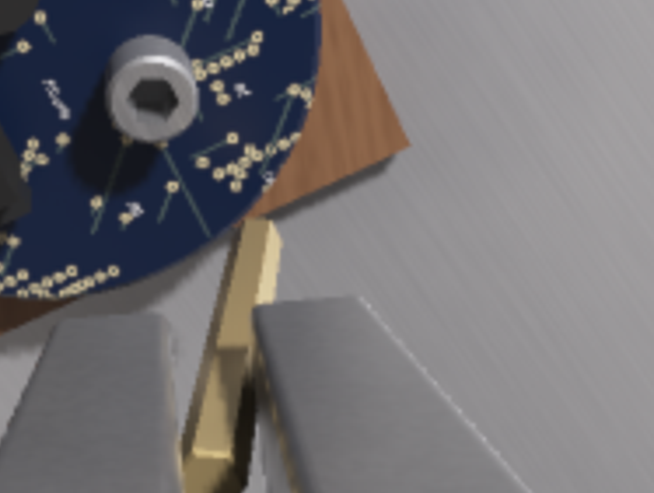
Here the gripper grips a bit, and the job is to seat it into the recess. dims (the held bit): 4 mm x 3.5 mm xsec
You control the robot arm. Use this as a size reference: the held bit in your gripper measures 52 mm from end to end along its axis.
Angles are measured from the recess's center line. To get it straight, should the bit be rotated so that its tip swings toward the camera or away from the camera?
Toward the camera

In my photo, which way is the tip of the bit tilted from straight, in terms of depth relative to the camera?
Away from the camera

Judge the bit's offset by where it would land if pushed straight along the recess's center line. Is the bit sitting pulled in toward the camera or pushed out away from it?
Pushed out away from the camera, 13.4 mm.

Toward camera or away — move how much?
13.4 mm toward the camera.

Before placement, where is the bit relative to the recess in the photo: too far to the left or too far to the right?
It's too far to the right.

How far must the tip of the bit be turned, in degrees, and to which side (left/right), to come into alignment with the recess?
7 degrees, left
